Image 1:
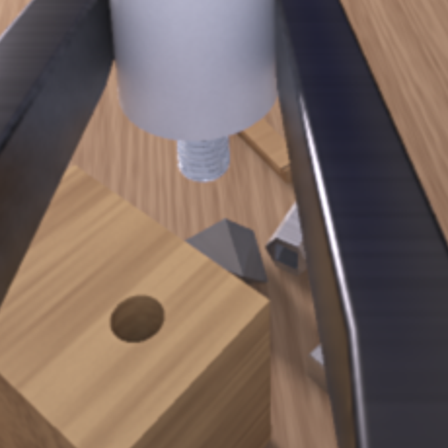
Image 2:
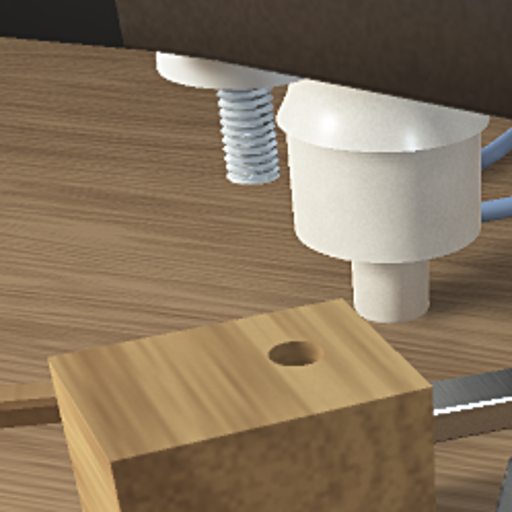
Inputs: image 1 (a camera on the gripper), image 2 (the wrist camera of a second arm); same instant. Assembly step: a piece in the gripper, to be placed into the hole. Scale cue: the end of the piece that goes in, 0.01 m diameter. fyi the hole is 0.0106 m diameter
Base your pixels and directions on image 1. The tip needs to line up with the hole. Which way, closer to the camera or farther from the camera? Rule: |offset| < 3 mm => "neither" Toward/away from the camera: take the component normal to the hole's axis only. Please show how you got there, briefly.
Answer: Image 1: tip at (204, 164), hole at (137, 318)
Image 2: tip at (253, 176), hole at (296, 353)
Let g be the gap along the axis, d the offset away from image 1's camera, and s the offset to the right in image 1
s ≈ 15.5 mm
In image 1 it looks 24.2 mm out along the axis: 0.61 g + 0.79 d - 0.06 s = 24.2
In image 2 it looks 32.2 mm out along the axis: 0.9 g + 0.16 d + 0.41 s = 32.2
Solving: g = 26.7 mm, d = 11.2 mm
Answer: closer
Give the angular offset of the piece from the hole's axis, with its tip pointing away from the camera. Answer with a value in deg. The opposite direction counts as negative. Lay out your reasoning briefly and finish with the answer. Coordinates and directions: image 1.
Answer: If it were straight, the piece would be seen about 46° from end-on
It's seen about 46° from end-on
Its tail end leans 46 - 46 = 0°
Answer: 0
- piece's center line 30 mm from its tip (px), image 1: (196, 37)
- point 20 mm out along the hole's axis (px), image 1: (127, 247)
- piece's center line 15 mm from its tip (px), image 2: (244, 91)
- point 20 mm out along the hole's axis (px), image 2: (286, 250)
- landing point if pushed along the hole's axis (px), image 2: (268, 313)
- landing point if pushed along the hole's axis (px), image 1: (210, 259)
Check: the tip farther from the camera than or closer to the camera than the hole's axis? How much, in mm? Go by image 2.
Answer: farther, 18.6 mm
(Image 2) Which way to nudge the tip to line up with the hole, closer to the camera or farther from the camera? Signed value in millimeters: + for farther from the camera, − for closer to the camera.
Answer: -18.6
